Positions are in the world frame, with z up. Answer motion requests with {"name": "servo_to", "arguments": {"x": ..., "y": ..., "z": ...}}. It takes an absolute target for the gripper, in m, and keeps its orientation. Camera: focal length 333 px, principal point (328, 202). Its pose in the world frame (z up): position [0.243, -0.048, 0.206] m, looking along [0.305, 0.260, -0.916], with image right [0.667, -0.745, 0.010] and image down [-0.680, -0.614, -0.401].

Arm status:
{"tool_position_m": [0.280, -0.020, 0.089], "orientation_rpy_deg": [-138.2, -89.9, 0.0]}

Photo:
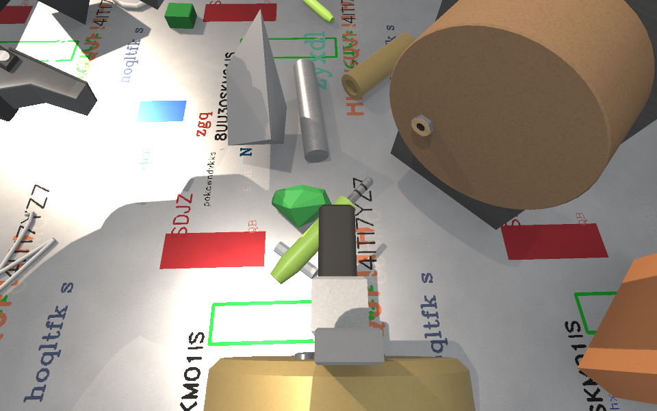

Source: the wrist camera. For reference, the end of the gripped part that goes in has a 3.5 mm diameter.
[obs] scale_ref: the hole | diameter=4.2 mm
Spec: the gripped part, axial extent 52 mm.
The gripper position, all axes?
[0.280, -0.020, 0.089]
